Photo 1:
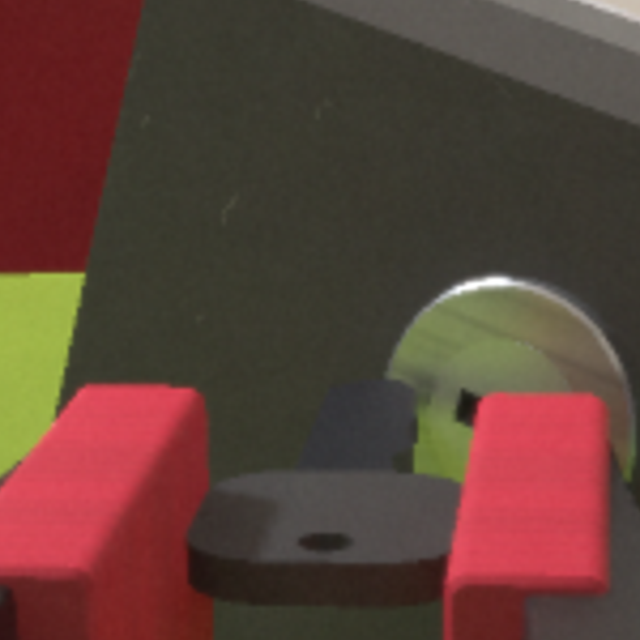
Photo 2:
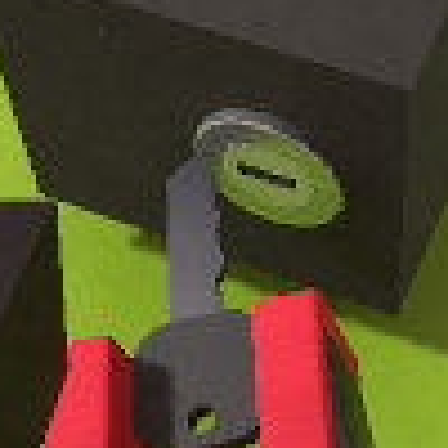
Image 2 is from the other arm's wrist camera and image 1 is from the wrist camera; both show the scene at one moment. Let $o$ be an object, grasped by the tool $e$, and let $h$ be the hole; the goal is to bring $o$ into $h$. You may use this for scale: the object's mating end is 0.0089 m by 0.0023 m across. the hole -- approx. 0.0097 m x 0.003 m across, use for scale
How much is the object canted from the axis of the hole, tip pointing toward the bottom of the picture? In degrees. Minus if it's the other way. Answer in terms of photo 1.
-15
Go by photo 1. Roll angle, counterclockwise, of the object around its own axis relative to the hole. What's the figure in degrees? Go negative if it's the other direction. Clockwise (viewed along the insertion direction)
15
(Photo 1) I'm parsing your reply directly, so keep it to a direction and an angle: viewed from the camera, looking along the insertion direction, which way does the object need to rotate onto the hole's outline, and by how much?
clockwise 15°
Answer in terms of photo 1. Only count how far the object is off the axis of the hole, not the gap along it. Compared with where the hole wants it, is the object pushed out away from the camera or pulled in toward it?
Pushed out
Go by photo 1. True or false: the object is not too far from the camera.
False
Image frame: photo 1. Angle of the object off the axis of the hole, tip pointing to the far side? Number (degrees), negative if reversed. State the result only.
23
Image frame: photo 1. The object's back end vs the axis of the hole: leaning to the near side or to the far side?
near side
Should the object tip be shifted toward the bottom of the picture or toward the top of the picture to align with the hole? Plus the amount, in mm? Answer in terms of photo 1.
6 mm down
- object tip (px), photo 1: [383, 391]
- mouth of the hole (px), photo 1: [503, 424]
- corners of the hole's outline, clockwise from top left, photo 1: [461, 387], [555, 428], [546, 461], [452, 419]
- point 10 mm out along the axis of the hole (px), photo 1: [446, 442]
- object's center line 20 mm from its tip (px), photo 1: [360, 459]
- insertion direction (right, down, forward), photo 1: [0.43, -0.17, 0.89]
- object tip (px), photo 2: [195, 163]
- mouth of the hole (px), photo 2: [266, 176]
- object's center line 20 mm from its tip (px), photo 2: [199, 273]
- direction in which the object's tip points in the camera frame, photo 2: [-0.08, -0.80, 0.60]
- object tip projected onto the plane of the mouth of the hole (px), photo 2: [198, 159]
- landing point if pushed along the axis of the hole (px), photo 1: [388, 390]
